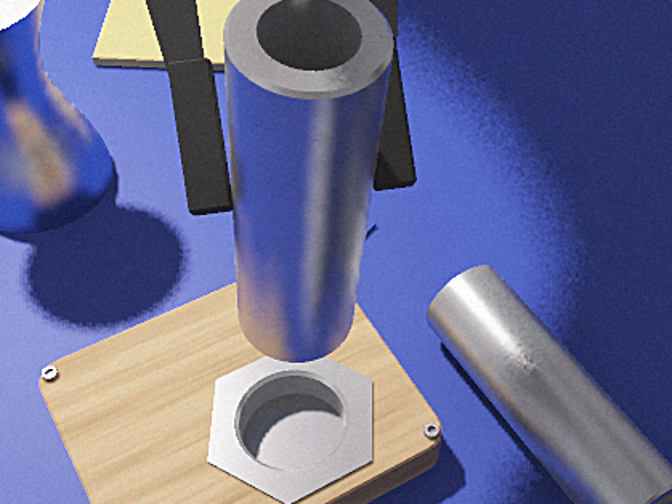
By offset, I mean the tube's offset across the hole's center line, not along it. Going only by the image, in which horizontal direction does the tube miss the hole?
Rightward
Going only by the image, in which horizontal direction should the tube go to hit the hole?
Leftward
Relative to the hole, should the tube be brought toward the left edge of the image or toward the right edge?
It should be brought toward the left edge.
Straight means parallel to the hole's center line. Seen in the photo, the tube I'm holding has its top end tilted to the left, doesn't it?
No
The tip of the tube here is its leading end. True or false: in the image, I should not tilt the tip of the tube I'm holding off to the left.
True
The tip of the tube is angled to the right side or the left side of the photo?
It is angled to the left side.
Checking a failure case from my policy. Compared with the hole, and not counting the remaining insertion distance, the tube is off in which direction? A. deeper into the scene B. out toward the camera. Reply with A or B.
B
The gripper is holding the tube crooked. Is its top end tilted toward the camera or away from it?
toward
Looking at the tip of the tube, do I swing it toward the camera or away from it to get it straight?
Toward
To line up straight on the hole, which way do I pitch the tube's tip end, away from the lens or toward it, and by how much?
Toward the lens, 5°
